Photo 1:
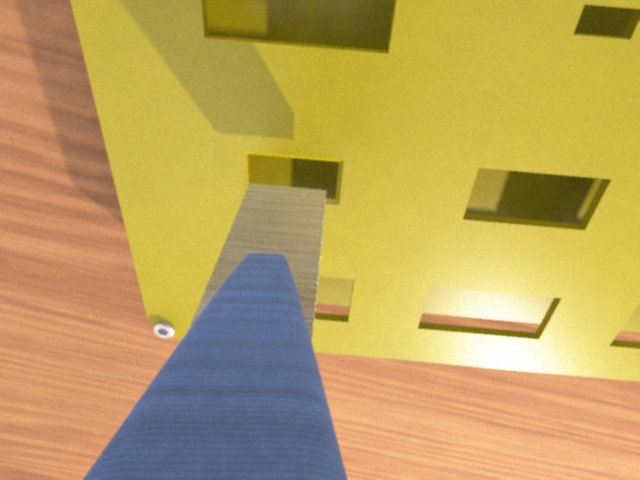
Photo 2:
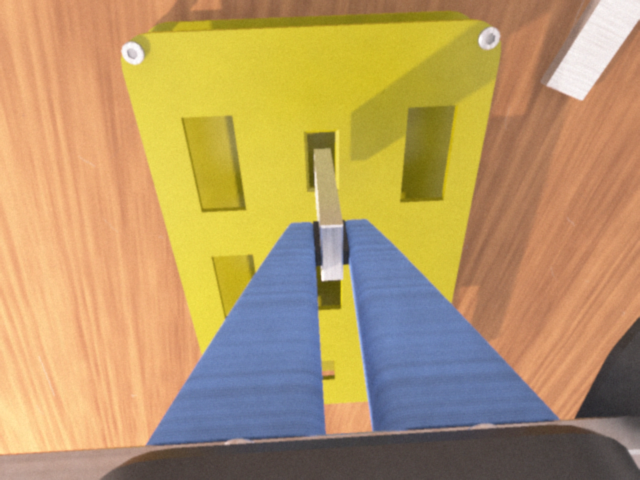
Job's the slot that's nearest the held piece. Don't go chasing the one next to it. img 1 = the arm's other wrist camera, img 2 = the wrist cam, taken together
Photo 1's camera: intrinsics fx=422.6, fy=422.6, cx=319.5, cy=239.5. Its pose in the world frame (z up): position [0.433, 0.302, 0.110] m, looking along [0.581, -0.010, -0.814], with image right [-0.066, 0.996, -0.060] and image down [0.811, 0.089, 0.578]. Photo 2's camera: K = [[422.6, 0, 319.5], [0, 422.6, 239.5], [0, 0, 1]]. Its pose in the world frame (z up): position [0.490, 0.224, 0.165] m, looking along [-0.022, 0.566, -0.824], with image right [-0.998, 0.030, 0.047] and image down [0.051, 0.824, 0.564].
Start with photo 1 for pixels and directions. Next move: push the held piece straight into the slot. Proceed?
Yes. It's lined up and straight, so push it straight in.
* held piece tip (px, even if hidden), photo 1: [287, 196]
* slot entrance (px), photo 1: [292, 179]
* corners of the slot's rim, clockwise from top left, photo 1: [246, 155], [339, 163], [335, 201], [247, 193]
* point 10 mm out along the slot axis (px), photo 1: [287, 198]
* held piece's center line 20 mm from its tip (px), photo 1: [275, 245]
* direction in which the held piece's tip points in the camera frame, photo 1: [0.06, -0.58, 0.81]
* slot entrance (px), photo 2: [322, 162]
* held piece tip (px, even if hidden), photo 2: [322, 171]
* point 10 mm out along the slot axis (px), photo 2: [323, 173]
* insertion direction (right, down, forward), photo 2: [-0.05, -0.56, 0.82]
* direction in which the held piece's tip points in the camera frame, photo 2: [-0.04, -0.56, 0.82]
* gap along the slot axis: 8.7 mm
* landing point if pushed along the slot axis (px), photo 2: [321, 162]
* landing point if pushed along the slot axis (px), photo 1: [292, 180]
